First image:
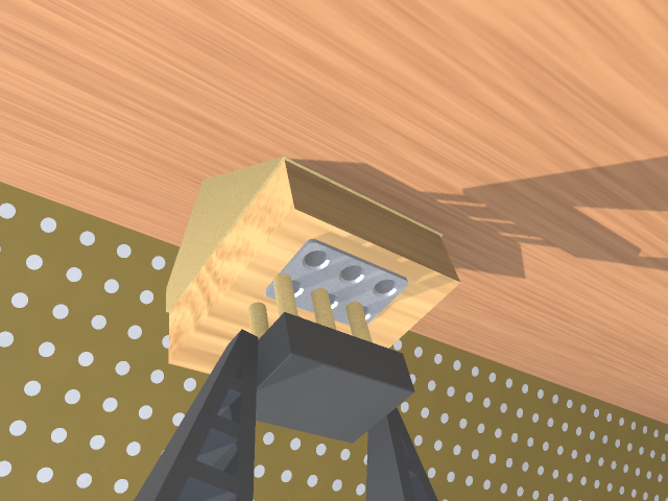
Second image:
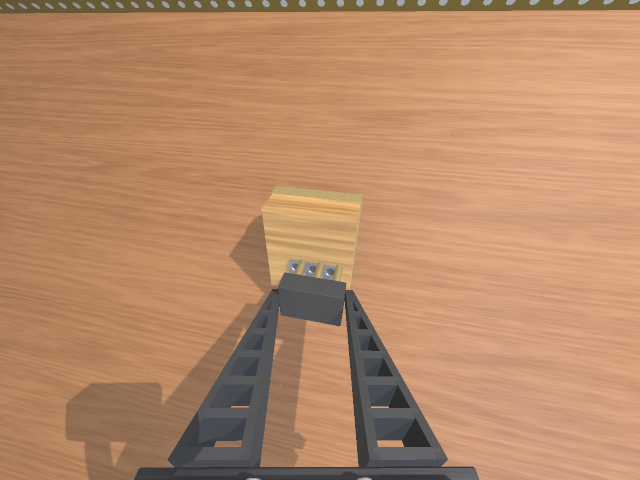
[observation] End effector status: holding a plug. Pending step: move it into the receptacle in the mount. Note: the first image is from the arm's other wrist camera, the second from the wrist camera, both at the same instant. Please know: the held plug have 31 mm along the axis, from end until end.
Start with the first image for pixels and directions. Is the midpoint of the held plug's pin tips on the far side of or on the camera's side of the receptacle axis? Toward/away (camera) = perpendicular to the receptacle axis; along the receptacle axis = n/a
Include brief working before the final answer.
The first image: leading end at (306, 307), receptacle at (338, 288)
The second image: leading end at (320, 271), receptacle at (312, 276)
Let g be the gap along the axis, d the offset away from the first image's camera, and s the offset to the right in the first image
s ≈ -9.7 mm
In the first image it looks 2.8 mm out along the axis: 0.75 g + 0.66 d + 0.02 s = 2.8
In the second image it looks -4.5 mm out along the axis: 0.72 g - 0.38 d + 0.59 s = -4.5
Solving: g = 2.6 mm, d = 1.6 mm
Final answer: Far side
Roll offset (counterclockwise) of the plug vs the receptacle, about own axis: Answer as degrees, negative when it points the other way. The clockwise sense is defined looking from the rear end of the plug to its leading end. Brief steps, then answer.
Across its leading end, its midline runs from (264, 292) to (345, 321)
Matched to the receptacle, that would run from (263, 292) to (345, 321)
So it's rolled about 1° clockwise
Final answer: -1
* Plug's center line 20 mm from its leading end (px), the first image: (318, 367)
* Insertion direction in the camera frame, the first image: [-0.18, -0.68, 0.71]
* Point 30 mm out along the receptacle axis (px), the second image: (301, 310)
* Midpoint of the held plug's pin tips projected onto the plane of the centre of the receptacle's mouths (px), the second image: (321, 268)
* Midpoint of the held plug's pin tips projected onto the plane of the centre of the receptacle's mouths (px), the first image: (305, 300)
